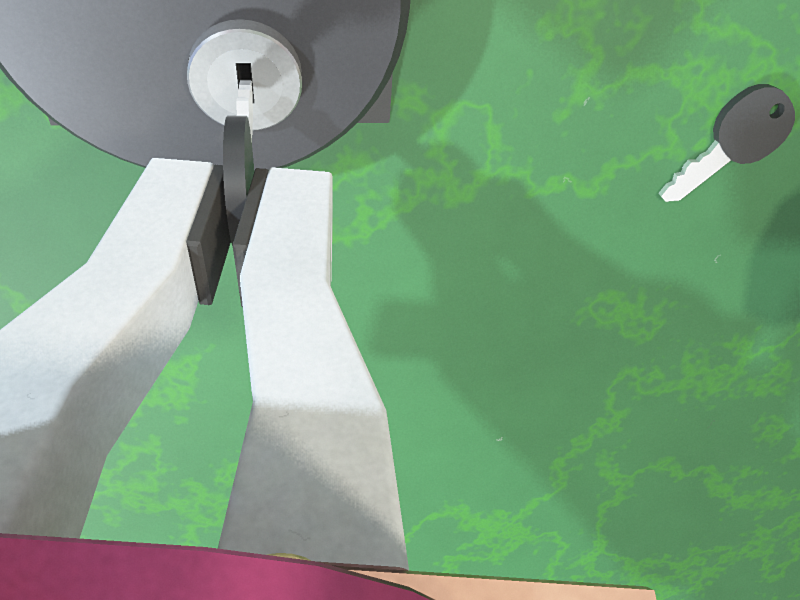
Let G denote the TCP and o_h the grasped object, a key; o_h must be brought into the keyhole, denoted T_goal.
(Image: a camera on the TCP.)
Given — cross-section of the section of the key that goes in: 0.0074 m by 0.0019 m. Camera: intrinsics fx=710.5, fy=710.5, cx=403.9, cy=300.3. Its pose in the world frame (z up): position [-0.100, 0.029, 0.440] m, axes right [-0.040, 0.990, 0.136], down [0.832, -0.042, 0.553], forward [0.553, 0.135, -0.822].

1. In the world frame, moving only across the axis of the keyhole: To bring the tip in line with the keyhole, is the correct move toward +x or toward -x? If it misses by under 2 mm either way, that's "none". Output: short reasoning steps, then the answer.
Move to the right ≈ -0.2 mm, along [0.13, 0.99, -0.03]
Move away from the viewer ≈ 0.2 mm, along [0.96, -0.13, -0.23]
x: -0.2 × 0.13 + 0.2 × 0.96 = 0.2 mm
=> none

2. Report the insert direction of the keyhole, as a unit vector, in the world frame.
[-0.24, 0.00, -0.97]

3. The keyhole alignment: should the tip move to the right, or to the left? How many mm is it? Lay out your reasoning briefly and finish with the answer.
Tip at (246, 86), keyhole at (245, 83)
Gap along the axis ≈ 1.2 mm
Pushed straight in, it lands at (246, 82)
Its miss has a component of 1.1 px to the right
Scale that way ≈ 5.68 px/mm
Offset = 1.1 / 5.68 = 0.2 mm
=> left, 0.2 mm

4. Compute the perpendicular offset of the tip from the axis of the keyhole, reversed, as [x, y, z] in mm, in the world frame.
[0.2, -0.2, -0.1]

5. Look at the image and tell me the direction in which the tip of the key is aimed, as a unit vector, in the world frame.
[-0.23, 0.00, -0.97]

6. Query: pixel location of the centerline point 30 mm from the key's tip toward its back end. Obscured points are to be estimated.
(240, 190)

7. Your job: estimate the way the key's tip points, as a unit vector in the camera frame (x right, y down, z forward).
[-0.12, -0.73, 0.67]

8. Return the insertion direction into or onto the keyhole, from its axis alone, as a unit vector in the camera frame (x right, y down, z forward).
[-0.12, -0.73, 0.67]

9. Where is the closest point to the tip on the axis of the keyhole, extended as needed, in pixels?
(245, 87)
